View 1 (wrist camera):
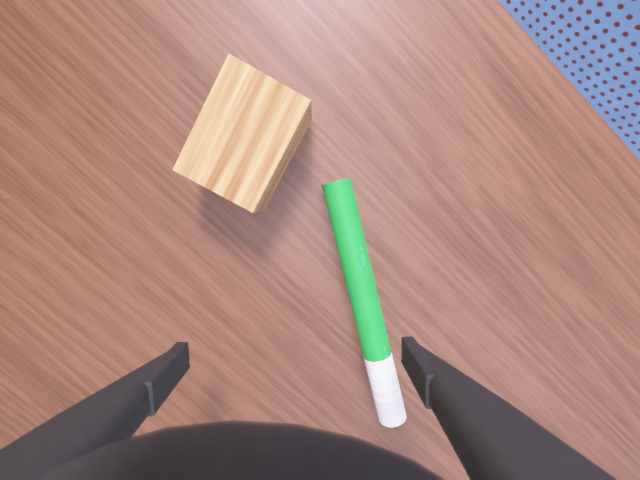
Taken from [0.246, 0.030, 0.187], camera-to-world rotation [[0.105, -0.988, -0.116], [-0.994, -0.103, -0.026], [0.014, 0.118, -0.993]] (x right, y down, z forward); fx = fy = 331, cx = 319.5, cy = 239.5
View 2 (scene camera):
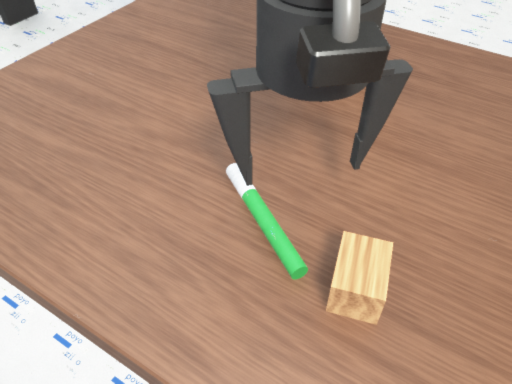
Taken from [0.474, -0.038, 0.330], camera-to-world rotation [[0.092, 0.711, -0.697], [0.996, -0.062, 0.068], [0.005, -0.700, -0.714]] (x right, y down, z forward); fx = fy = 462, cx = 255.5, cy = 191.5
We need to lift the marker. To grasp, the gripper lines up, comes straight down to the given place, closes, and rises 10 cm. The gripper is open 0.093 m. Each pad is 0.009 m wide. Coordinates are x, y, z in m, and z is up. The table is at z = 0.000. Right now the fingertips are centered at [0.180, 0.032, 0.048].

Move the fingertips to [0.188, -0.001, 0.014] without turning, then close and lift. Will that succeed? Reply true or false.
false
